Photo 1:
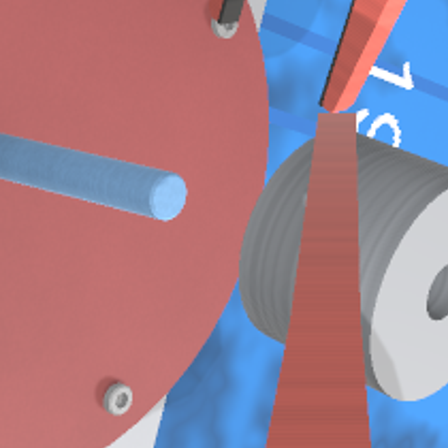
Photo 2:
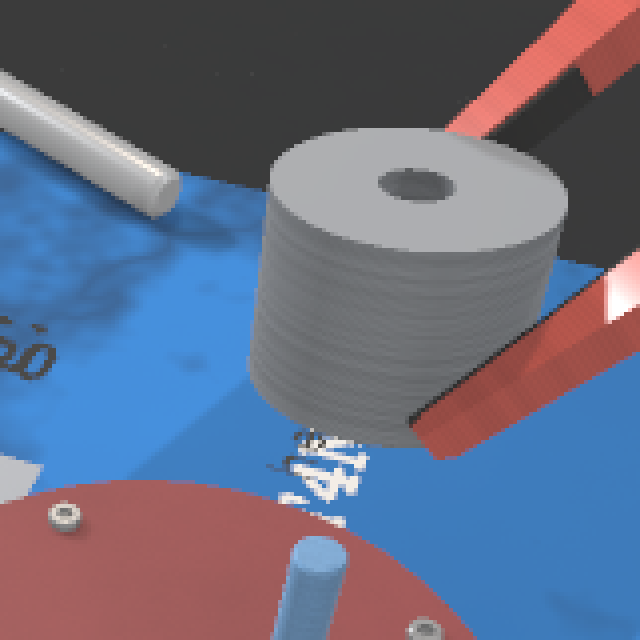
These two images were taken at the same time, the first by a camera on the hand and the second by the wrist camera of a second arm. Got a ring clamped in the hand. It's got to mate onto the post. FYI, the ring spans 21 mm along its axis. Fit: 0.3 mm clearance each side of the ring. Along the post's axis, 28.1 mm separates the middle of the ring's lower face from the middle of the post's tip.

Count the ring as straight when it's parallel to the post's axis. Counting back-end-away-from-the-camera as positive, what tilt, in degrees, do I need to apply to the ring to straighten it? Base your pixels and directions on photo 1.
-4 degrees

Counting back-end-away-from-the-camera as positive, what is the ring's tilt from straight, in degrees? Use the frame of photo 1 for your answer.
4 degrees

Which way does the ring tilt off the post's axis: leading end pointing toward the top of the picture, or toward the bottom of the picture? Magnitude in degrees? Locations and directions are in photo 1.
Up, 8°

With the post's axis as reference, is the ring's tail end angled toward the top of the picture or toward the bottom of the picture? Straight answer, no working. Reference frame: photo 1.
Down

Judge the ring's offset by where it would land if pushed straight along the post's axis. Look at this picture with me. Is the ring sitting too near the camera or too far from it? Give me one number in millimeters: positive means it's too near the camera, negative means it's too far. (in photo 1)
+1.3 mm

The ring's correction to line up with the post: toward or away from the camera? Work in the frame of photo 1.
Away
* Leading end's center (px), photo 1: (314, 234)
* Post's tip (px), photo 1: (170, 196)
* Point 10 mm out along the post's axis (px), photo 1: (221, 209)
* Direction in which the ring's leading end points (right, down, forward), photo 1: [-0.80, -0.29, 0.53]
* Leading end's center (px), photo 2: (380, 374)
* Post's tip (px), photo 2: (321, 554)
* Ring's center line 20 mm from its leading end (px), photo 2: (415, 192)
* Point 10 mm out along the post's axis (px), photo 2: (336, 495)
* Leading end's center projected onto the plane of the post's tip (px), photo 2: (332, 555)
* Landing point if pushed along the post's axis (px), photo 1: (162, 197)
